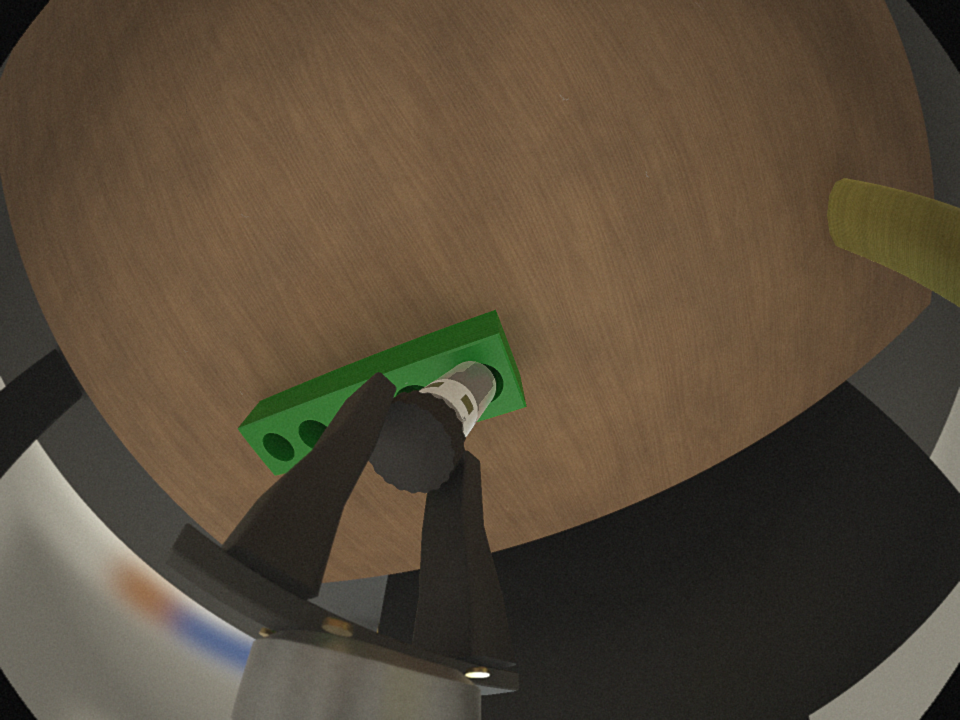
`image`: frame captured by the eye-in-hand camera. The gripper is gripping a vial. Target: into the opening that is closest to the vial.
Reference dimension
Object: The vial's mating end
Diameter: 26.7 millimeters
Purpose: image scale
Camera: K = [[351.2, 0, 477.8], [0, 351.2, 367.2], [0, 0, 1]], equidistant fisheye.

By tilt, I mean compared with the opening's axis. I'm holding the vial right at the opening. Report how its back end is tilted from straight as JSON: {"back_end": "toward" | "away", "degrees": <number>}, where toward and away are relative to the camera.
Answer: {"back_end": "toward", "degrees": 16}
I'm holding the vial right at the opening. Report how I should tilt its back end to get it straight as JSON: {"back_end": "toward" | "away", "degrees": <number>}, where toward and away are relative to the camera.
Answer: {"back_end": "away", "degrees": 16}
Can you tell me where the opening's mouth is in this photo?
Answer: (479, 384)
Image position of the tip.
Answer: (472, 384)
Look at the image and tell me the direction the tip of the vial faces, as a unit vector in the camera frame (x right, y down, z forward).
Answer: [0.24, -0.21, 0.95]
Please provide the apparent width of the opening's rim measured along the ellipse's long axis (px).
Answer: 49 px
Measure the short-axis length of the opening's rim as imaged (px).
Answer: 41 px
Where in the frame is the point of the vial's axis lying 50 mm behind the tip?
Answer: (441, 415)
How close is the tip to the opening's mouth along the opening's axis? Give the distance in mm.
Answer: 12.2 mm
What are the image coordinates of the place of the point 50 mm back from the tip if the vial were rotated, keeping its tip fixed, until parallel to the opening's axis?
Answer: (470, 446)
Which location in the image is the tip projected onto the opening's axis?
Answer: (479, 396)
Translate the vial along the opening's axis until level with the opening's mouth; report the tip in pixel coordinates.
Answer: (472, 373)
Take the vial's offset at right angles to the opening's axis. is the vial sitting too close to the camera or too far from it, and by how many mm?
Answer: too close to the camera, 7.4 mm
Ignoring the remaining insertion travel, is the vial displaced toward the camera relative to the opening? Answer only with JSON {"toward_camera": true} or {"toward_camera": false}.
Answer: {"toward_camera": true}
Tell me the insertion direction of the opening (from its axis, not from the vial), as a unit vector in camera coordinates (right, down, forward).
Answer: [0.00, -0.48, 0.88]
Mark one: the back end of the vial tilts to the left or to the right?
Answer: left
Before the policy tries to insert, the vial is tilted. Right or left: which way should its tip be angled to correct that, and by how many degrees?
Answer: Left, 14 degrees
